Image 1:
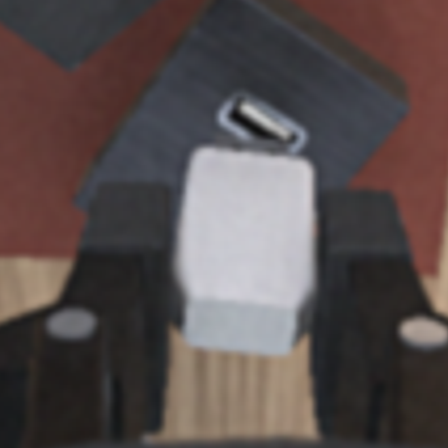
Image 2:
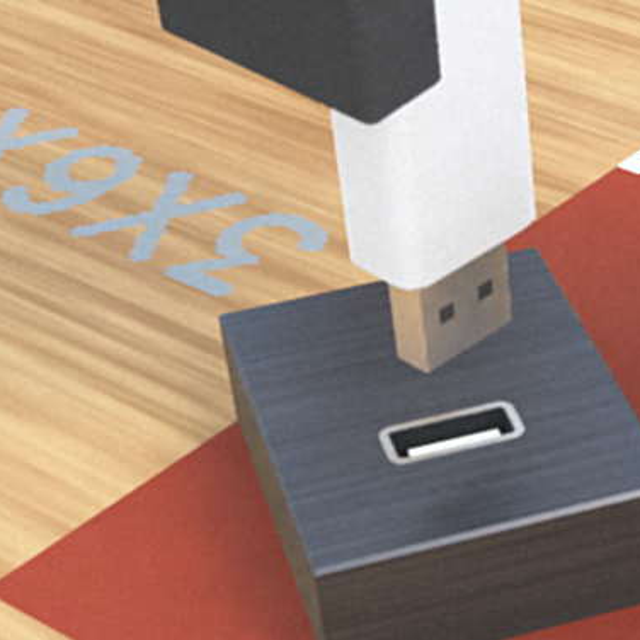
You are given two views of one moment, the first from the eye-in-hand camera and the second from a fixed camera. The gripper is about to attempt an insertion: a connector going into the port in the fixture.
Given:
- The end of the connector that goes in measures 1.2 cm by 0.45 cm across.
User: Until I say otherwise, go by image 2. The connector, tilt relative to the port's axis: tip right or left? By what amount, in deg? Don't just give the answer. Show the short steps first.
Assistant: Tip at (455, 339)
20 mm back along its center line: (437, 170)
If it were straight, that would be at (435, 166)
The difference has a component of 1.1 px right
At about 10.44 px/mm, that's 1.1 / 10.44 = 0.1 mm
Its back end leans asin(0.1 / 20) = 0° that way
Answer: 0°
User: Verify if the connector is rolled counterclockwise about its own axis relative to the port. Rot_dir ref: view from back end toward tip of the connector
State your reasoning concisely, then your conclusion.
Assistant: Across its tip, its midline runs from (411, 366) to (497, 313)
Matched to the port, that would run from (397, 352) to (512, 327)
So it's rolled about 28° counterclockwise
Answer: Yes
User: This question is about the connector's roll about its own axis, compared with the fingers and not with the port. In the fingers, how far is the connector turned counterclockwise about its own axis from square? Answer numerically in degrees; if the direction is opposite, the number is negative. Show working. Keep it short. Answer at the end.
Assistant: Across its tip, its midline runs from (411, 366) to (497, 313)
Square in the fingers, that would run from (415, 368) to (494, 312)
So it's rolled about 5° clockwise
Answer: -5
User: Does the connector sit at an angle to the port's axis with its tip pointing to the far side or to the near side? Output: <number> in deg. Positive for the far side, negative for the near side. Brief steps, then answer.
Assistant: If it were straight, the connector would be seen about 57° from end-on
It's seen about 55° from end-on
Its back end leans 57 - 55 = 2° to the near side, so its tip points to the far side
Answer: +2
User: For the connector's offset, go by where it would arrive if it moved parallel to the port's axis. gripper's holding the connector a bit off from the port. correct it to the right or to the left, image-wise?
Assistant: to the left
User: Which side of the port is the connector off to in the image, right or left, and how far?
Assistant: Right, 1.5 mm
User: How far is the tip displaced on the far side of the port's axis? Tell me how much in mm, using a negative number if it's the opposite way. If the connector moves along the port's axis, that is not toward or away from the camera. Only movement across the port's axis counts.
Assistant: +0.3
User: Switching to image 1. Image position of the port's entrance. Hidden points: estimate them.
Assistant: (262, 126)
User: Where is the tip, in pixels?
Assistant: (251, 149)
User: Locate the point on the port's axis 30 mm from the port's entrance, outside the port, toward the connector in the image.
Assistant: (253, 210)
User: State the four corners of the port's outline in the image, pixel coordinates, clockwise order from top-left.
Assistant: (240, 95), (301, 135), (284, 157), (223, 117)
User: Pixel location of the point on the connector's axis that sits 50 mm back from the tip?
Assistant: (240, 313)
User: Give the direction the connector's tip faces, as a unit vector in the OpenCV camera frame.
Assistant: [0.03, -0.51, 0.86]
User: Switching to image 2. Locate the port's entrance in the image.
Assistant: (451, 432)
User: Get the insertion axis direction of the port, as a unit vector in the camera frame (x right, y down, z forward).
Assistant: [0.03, 0.81, 0.59]
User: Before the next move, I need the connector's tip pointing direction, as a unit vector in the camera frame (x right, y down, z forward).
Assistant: [0.02, 0.79, 0.62]
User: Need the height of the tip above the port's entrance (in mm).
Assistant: 11.2 mm
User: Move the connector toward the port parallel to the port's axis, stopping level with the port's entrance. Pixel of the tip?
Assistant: (465, 429)
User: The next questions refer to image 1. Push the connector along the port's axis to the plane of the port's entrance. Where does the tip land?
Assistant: (255, 121)
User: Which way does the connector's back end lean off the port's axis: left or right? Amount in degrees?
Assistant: Right, 1°
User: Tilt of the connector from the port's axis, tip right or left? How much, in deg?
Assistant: Left, 1°
